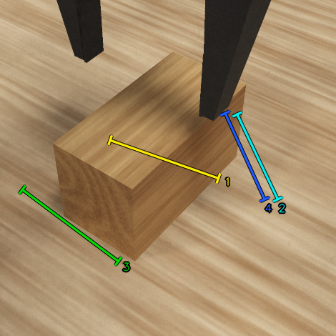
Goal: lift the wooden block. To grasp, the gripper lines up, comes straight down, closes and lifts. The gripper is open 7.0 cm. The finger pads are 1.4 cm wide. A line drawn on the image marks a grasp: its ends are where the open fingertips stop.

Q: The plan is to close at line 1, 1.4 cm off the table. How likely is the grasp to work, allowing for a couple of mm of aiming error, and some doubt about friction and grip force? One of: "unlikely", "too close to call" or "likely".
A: likely
